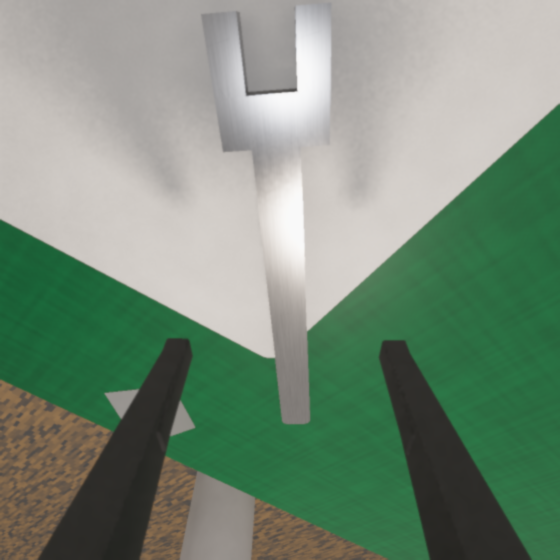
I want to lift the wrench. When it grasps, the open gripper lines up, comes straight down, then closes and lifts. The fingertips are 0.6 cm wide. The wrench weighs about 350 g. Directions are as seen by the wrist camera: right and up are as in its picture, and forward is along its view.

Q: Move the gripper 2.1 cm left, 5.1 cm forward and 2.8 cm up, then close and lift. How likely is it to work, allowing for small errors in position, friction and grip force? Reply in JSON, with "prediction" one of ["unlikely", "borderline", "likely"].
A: {"prediction": "borderline"}

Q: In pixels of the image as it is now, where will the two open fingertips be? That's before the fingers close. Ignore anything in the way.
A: [173, 267] and [305, 267]

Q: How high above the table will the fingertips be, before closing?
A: 0.4 cm
